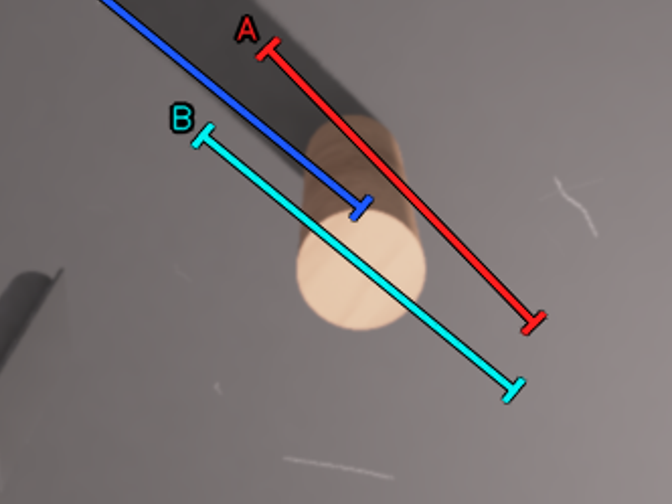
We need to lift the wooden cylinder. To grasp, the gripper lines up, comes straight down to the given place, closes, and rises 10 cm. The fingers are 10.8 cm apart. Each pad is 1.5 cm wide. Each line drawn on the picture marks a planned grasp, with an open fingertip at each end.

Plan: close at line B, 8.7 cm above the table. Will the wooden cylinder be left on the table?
No
